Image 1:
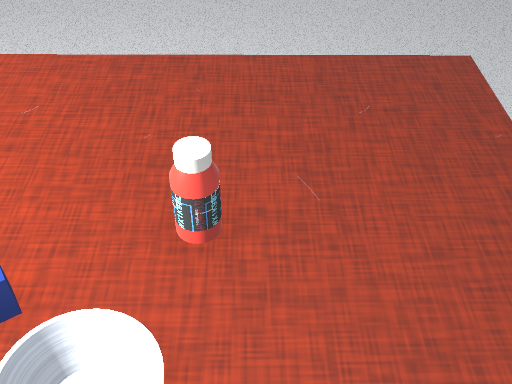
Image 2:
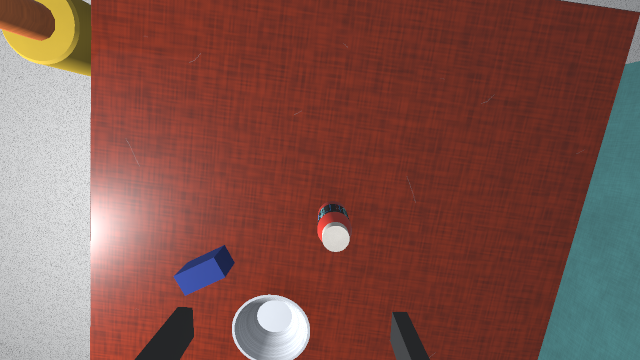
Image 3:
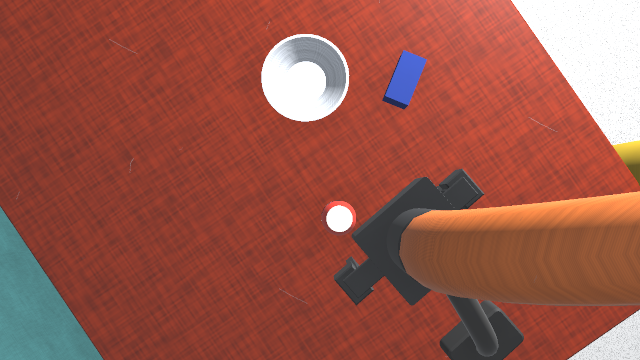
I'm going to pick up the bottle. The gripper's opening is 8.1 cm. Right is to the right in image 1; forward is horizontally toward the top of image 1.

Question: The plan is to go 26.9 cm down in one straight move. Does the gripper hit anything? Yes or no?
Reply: Yes
